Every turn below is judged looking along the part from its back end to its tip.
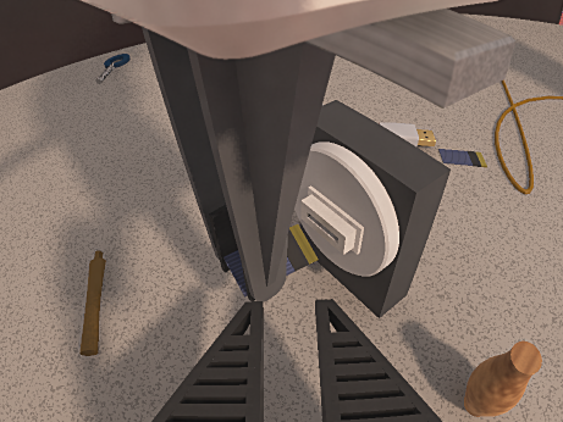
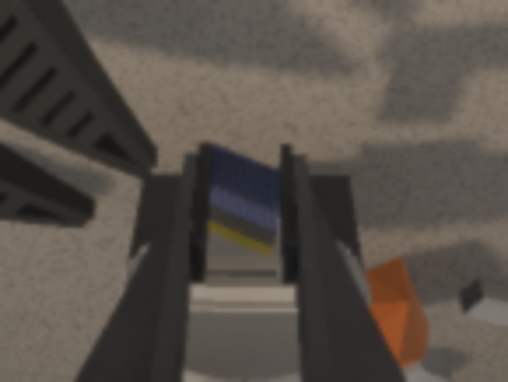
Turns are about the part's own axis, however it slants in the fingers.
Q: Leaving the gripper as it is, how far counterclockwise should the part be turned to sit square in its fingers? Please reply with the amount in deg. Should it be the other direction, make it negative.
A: 27.8
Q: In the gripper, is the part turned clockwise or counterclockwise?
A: Clockwise
